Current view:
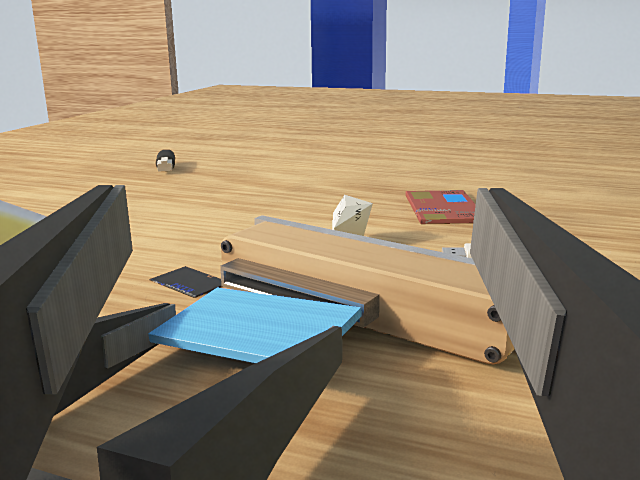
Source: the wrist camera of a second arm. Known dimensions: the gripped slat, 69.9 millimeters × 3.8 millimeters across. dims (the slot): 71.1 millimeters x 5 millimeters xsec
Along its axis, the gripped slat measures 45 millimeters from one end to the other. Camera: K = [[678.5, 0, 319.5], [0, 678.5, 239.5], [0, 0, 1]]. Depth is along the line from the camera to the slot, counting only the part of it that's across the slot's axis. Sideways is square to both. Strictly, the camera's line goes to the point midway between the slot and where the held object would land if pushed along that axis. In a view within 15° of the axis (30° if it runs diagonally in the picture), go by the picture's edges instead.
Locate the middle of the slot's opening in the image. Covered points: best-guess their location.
[287, 294]

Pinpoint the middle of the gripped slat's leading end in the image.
[285, 300]

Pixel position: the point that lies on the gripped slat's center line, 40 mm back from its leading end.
[229, 345]

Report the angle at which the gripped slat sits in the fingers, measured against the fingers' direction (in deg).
9°

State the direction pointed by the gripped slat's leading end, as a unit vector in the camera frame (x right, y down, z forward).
[0.48, -0.34, 0.81]

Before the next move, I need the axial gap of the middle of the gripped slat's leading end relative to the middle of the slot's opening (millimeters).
4 mm

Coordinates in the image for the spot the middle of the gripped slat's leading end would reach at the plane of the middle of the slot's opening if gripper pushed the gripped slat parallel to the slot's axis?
[291, 297]

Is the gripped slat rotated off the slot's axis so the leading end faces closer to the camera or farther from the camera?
Farther

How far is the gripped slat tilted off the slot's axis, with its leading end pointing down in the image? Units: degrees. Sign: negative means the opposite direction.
-6

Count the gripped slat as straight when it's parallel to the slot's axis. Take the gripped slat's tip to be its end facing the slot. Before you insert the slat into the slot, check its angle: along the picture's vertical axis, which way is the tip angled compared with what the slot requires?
Up

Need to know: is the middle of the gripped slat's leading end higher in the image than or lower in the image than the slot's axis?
Lower

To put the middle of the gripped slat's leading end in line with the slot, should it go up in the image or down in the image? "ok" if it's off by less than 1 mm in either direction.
Up

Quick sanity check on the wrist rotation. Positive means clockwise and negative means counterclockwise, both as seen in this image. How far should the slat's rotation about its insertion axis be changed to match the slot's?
4°

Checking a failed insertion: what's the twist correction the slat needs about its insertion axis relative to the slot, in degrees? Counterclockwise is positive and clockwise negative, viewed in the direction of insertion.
-4°

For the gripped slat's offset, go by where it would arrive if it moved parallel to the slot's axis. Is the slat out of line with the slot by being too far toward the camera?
Yes

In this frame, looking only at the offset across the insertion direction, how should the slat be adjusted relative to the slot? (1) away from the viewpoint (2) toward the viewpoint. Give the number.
1
